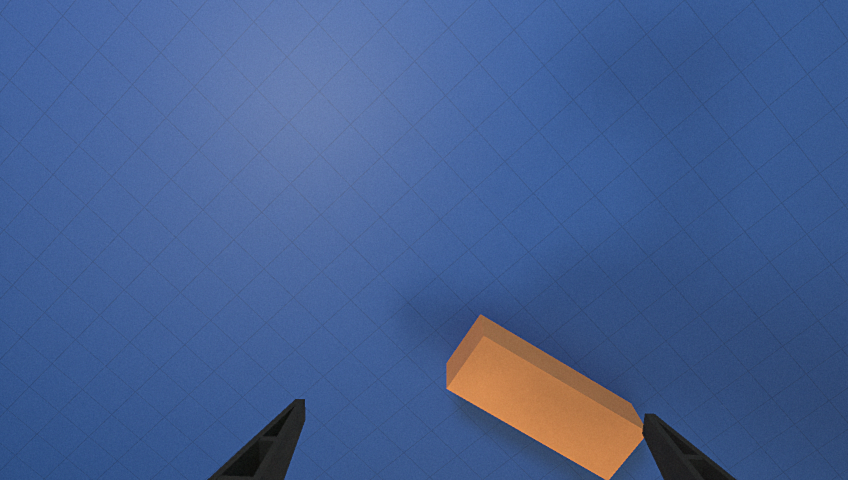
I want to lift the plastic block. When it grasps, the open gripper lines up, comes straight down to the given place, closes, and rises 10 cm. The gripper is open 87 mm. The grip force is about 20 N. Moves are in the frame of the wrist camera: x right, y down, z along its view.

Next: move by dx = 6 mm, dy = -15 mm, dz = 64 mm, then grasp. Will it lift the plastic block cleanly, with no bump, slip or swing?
No.

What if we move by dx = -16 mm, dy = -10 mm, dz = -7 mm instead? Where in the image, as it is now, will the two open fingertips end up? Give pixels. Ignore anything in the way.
(235, 376) and (590, 390)

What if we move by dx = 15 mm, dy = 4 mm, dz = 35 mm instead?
(376, 388) and (648, 399)
